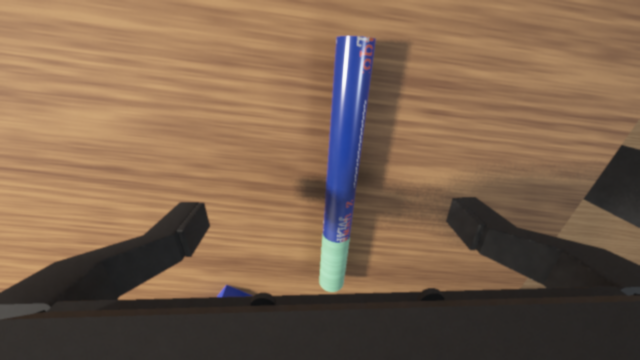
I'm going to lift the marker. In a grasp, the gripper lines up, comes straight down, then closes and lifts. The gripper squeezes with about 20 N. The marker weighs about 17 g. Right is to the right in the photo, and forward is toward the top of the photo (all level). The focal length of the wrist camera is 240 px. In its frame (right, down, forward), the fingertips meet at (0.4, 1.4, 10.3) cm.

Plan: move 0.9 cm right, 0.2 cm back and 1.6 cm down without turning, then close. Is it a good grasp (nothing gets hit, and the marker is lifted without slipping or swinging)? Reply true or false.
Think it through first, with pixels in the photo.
Open fingertips: (240, 199) and (449, 195)
Their height above the table: 2.0 cm
Way in: clear.
Between the pads: nothing. They close 0.3 cm short of it.
Answer: false
